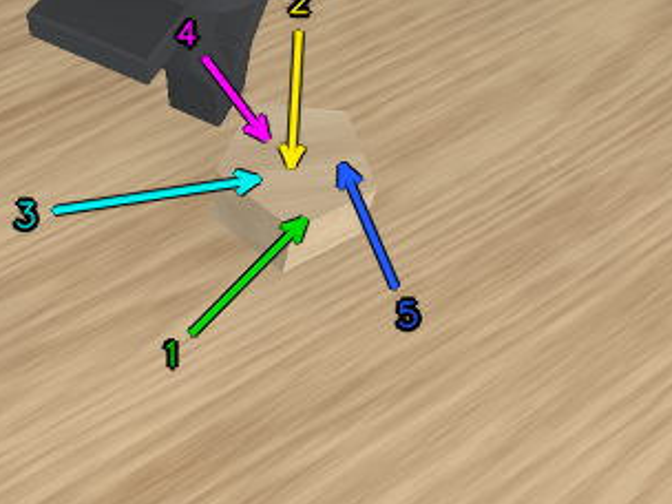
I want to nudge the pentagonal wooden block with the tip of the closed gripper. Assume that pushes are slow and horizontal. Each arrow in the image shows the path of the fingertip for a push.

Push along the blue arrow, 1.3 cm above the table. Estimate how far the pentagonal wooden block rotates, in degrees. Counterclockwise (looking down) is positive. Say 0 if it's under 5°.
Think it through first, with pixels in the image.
The push goes from (394, 285) to (342, 166).
In the image, it goes mostly up.
The center of mass is at (291, 182). Projected to the push's height, it's at (293, 174).
The push's line passes right of the center of mass.
Pushing up, right of the center of mass, turns it counterclockwise.
Answer: 38
